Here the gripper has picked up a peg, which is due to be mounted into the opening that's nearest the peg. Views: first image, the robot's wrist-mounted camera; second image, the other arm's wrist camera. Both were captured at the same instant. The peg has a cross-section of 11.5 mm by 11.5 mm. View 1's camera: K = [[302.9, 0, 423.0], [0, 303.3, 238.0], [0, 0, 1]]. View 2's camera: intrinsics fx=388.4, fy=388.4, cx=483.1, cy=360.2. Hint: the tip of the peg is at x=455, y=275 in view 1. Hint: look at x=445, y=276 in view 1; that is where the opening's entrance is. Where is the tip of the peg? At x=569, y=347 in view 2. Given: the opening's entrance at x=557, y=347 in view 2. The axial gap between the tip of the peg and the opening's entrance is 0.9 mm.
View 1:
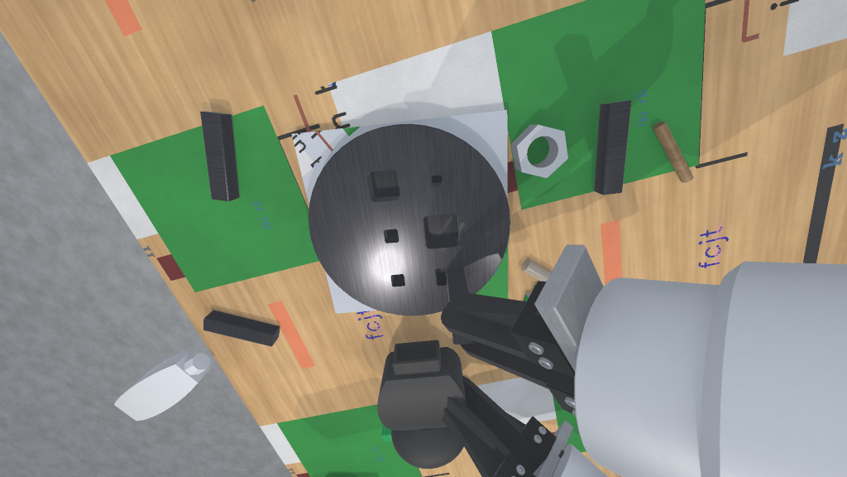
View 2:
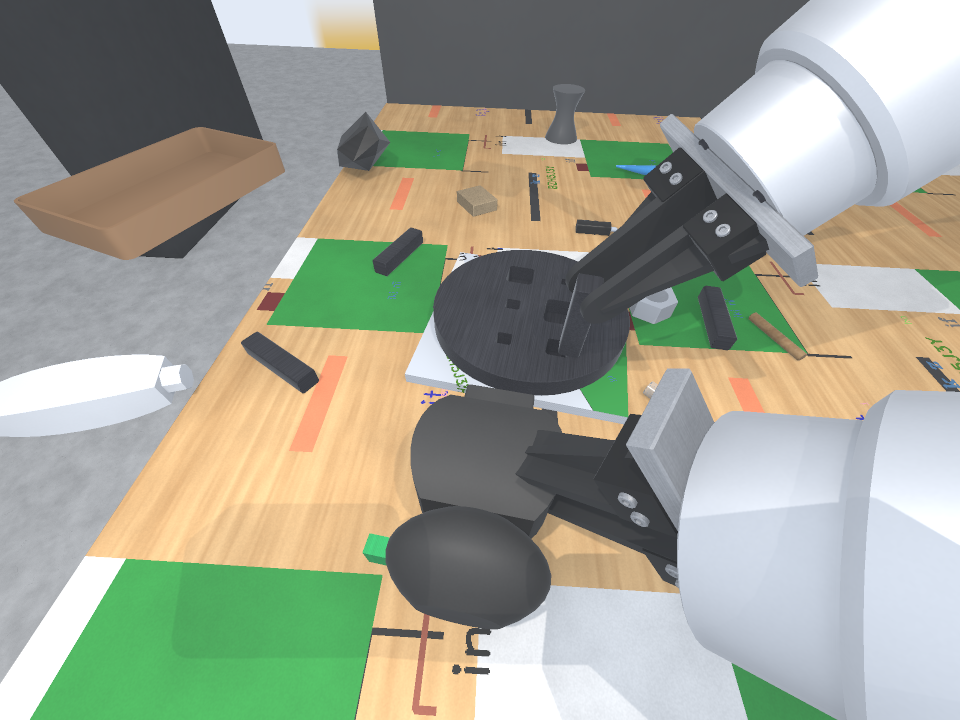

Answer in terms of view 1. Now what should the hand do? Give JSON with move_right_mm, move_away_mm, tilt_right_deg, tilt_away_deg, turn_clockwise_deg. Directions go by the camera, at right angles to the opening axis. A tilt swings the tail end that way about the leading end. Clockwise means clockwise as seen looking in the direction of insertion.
{"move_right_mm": -6.4, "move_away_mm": 0.4, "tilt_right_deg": 0, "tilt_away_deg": -7, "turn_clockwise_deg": -1}
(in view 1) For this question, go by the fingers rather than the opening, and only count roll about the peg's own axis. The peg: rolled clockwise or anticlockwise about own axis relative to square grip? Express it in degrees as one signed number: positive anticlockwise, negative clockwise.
-27
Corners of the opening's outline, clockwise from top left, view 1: x=434, y=268, x=454, y=267, x=455, y=284, x=436, y=286
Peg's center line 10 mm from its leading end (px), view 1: x=457, y=285
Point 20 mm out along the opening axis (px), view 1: x=447, y=293
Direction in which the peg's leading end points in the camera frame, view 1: [0.01, -0.48, 0.88]
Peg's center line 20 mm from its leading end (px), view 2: x=576, y=325
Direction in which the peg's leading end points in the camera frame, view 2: [0.00, 0.55, 0.83]
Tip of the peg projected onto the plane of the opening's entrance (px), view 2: x=569, y=349
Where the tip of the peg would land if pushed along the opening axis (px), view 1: x=455, y=275
